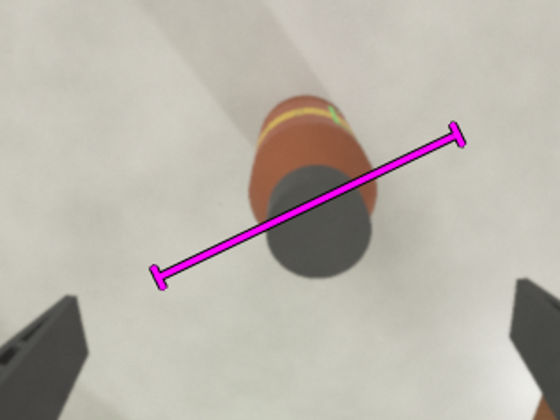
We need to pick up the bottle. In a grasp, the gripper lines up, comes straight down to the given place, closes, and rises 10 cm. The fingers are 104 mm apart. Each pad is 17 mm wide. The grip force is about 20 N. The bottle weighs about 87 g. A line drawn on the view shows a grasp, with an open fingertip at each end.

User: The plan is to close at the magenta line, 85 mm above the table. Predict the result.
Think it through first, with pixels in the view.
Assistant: Open fingertips: (158, 277) and (457, 134)
Way in: clear.
The fingers overlap it by 23 mm from their tips.
Width at the pads: 32 mm
Once gripped, the pads press on it about 25° from head-on.
Weight: about 87 g
Center of mass: (309, 169), 1 mm horizontally from the middle of where it's gripped
The pads can hold that.
Answer: It's held firmly, and lifts cleanly.
